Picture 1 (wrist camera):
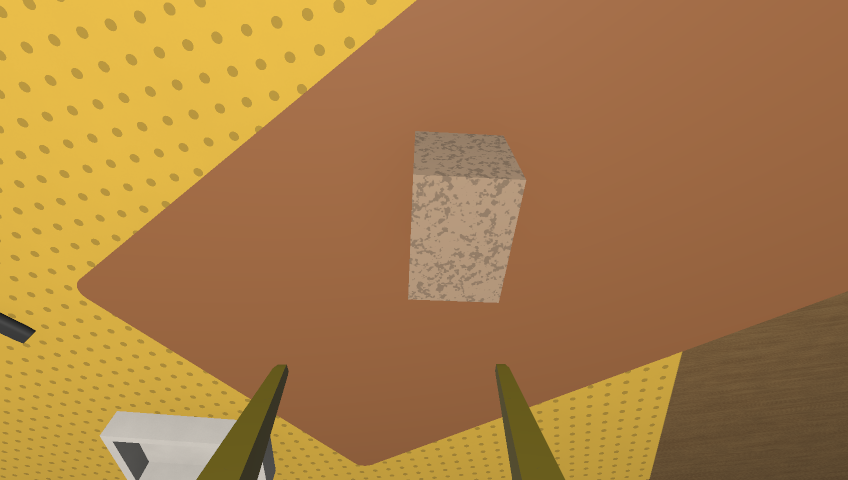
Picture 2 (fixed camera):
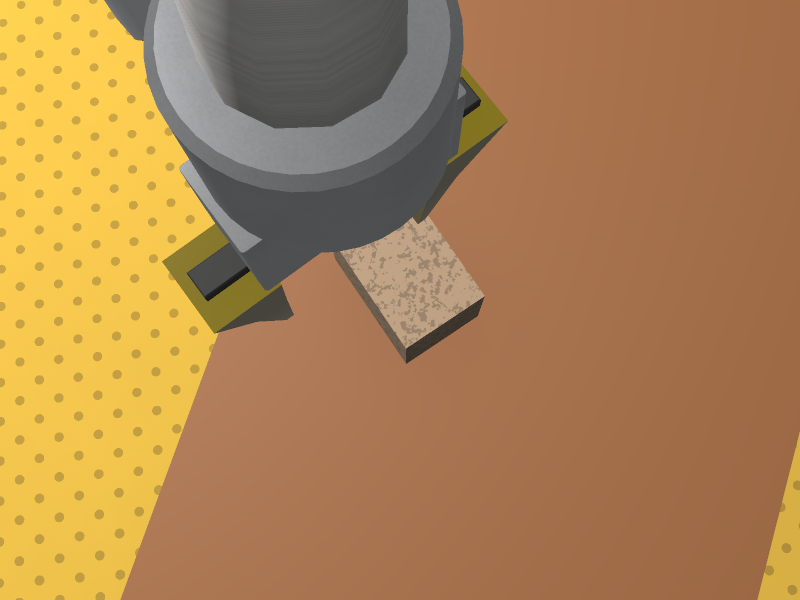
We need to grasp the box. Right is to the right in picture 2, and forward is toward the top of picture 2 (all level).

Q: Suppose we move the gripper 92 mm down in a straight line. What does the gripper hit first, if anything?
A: The box
